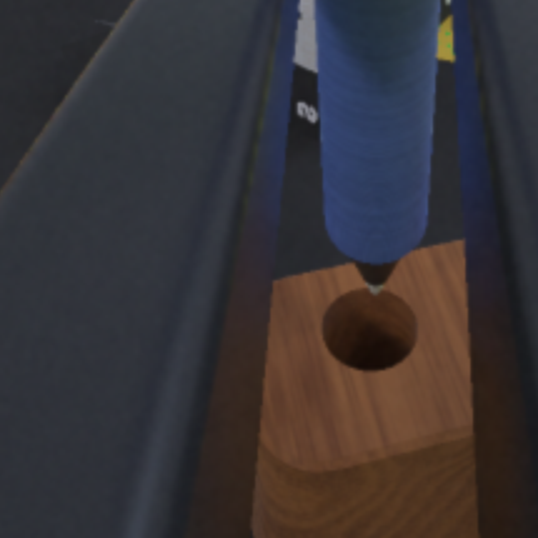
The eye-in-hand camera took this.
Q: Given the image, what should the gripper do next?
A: Swing the held marker's tail end 10.7 degrees further from the camera, pivoting on its lower end. Move the held marker 1 mm to the left and 1 mm further from the camera. Then guide it straight in.
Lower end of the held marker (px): (375,289)
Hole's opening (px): (369,328)
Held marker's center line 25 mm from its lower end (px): (375,196)
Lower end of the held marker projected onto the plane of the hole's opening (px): (374,332)
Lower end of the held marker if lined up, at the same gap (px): (370,285)
